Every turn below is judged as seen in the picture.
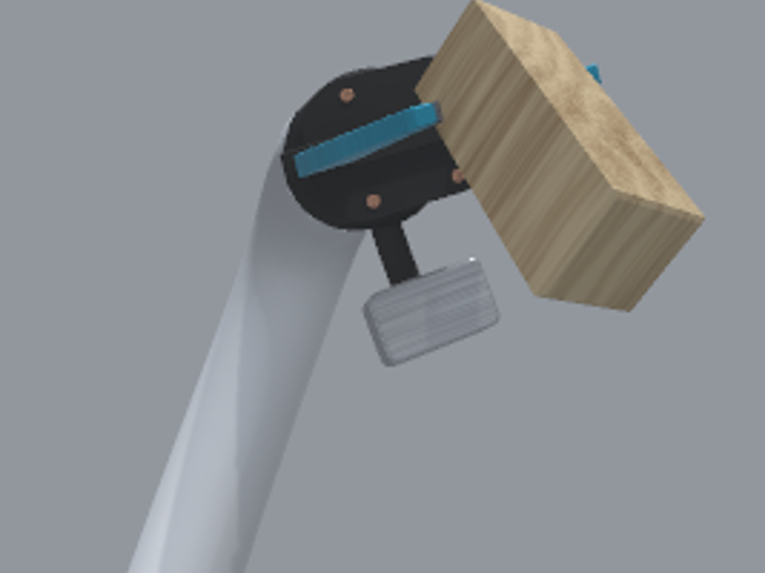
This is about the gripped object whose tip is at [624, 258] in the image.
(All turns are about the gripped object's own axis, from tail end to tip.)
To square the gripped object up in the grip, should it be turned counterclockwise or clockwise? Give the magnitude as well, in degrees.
counterclockwise, 31.8 degrees

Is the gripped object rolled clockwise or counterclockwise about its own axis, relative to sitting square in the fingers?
clockwise
